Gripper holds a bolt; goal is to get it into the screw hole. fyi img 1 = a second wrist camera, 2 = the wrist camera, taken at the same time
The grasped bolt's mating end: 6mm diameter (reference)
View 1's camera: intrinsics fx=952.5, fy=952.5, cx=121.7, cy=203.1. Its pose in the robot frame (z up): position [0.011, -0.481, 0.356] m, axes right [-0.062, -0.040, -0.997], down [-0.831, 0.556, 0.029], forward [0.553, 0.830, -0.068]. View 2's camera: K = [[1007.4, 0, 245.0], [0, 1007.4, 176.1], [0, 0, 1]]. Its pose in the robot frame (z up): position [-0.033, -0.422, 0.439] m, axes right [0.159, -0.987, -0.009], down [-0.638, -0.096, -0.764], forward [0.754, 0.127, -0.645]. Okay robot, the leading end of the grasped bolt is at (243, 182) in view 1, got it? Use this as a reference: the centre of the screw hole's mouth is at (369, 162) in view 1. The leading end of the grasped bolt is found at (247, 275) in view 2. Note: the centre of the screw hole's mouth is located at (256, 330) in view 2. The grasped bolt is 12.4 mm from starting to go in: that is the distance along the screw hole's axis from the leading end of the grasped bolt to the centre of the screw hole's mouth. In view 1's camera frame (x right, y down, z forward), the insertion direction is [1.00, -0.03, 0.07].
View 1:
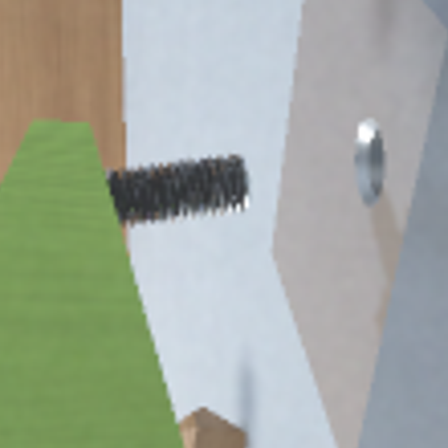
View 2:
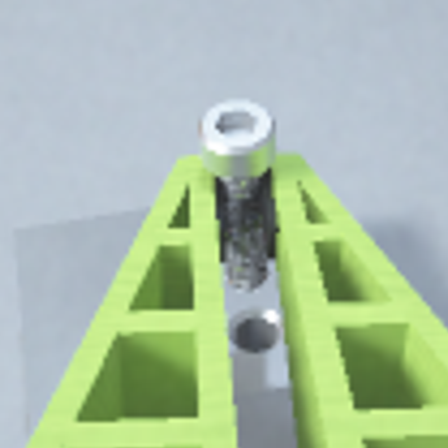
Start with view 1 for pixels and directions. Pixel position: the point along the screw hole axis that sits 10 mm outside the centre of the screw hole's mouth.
(267, 165)
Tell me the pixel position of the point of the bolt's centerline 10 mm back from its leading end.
(141, 195)
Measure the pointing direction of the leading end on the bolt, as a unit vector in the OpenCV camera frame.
[0.99, -0.12, 0.10]
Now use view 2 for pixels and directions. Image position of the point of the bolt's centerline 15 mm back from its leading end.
(242, 202)
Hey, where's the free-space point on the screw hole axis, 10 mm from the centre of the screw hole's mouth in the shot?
(256, 282)
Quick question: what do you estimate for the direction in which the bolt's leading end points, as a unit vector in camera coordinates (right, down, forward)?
[0.05, 0.70, 0.71]
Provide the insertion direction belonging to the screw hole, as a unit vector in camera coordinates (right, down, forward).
[0.01, 0.76, 0.64]
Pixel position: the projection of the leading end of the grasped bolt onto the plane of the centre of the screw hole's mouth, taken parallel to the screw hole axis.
(248, 335)
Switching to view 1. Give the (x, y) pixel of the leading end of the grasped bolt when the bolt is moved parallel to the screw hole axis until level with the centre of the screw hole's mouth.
(368, 178)
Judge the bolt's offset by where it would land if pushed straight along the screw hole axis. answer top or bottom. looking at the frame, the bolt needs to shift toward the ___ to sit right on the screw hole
top
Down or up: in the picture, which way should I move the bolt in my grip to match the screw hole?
up
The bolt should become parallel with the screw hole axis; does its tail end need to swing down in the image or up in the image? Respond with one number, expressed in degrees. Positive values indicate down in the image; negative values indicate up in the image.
-5
